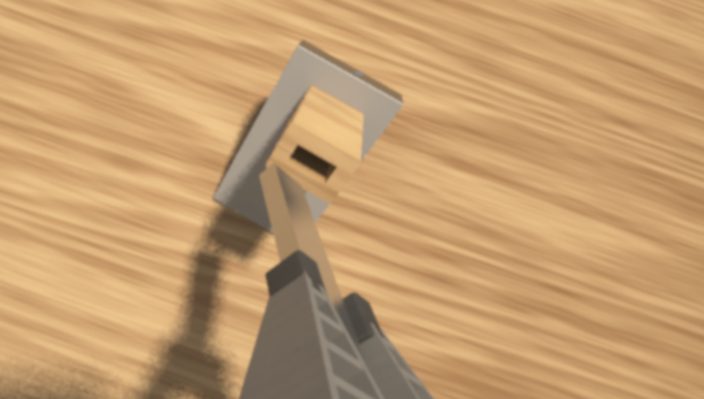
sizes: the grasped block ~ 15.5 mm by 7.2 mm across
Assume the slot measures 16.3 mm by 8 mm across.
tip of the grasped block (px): x=280, y=180
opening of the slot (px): x=311, y=164
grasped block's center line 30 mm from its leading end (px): x=296, y=232
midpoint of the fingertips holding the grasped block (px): x=318, y=288
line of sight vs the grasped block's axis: 35°
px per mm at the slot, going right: 2.8
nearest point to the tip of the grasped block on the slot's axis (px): x=310, y=168
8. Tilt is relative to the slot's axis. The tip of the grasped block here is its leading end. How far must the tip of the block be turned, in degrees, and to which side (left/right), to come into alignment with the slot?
21 degrees, right
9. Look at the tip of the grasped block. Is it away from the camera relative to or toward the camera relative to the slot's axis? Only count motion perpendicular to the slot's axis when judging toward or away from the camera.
away
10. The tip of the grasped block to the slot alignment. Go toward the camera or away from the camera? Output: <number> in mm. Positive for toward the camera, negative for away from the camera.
8.0
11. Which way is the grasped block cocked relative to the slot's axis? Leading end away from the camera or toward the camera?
toward
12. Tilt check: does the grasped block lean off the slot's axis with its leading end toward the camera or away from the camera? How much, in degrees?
toward, 5°
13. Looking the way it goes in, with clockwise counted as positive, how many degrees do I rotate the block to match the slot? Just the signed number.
-19
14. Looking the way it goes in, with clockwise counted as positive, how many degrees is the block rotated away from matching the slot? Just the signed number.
+19
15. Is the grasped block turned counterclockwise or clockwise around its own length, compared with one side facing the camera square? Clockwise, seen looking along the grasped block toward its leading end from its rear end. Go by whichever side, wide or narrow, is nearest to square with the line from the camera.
counterclockwise
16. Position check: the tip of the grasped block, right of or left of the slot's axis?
left
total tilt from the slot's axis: 22°
